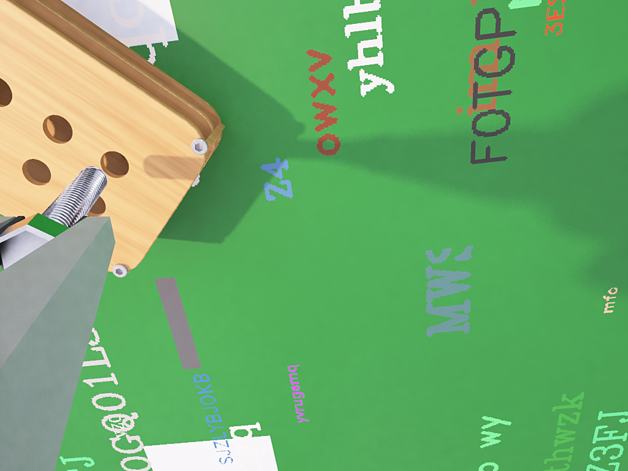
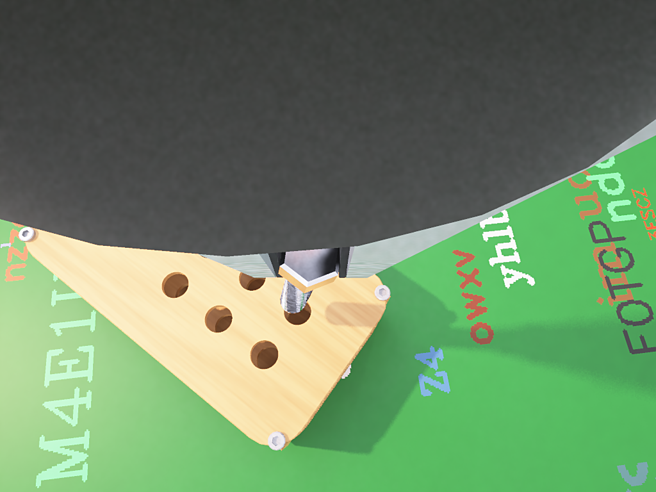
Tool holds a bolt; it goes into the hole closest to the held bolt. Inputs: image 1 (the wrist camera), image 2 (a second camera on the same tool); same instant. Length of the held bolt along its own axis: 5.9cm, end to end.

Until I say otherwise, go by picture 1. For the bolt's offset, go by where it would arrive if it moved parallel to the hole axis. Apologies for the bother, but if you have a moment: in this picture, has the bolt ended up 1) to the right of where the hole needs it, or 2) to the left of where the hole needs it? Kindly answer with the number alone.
2
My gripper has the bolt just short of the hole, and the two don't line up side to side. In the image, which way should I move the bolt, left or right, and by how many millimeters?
Right, 0.8 mm
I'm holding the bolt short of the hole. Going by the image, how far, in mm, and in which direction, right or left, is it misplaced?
0.8 mm, left
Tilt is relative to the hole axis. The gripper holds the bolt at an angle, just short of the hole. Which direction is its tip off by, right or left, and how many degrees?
Left, 8.6 degrees
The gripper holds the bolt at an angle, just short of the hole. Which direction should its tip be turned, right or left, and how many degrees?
Right, 8.6 degrees
